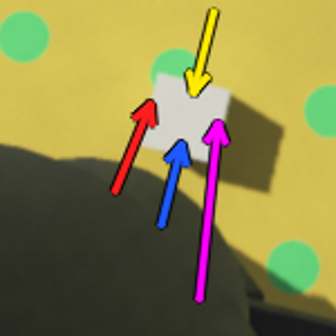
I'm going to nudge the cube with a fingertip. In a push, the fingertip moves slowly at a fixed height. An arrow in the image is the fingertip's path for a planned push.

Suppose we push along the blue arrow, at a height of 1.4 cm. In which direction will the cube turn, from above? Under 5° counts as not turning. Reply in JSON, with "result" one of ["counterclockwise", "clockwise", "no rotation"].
{"result": "no rotation"}
